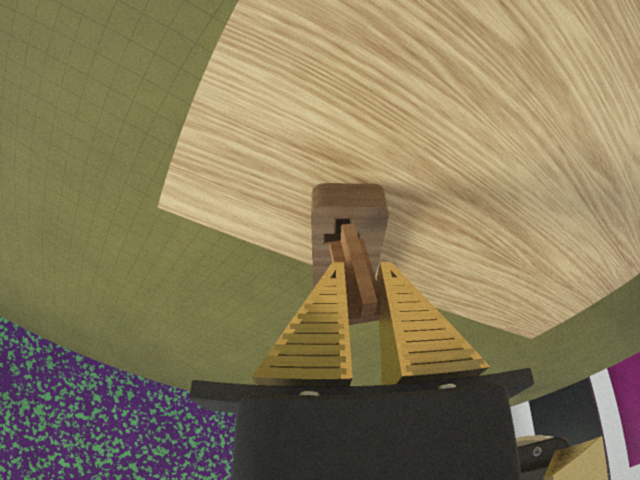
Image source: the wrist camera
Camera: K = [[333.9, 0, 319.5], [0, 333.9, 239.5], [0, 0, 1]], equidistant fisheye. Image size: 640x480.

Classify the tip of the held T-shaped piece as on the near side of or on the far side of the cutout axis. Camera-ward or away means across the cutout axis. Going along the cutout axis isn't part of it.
Near side

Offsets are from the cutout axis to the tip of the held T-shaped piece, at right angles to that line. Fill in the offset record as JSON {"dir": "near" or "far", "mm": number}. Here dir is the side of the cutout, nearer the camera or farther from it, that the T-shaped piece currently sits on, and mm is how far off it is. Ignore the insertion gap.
{"dir": "near", "mm": 7}

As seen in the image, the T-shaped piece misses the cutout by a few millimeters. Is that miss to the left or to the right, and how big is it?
To the right, 1 mm

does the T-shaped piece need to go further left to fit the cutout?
yes

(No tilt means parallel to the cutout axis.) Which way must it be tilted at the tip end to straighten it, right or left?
right

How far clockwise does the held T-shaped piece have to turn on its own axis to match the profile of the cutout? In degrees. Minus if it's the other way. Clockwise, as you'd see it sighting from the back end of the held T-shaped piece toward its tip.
0

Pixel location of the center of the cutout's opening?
[343, 232]

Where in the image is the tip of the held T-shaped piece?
[346, 236]

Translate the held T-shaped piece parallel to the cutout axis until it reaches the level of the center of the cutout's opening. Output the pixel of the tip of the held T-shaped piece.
[345, 221]

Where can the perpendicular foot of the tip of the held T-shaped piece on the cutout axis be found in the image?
[344, 247]
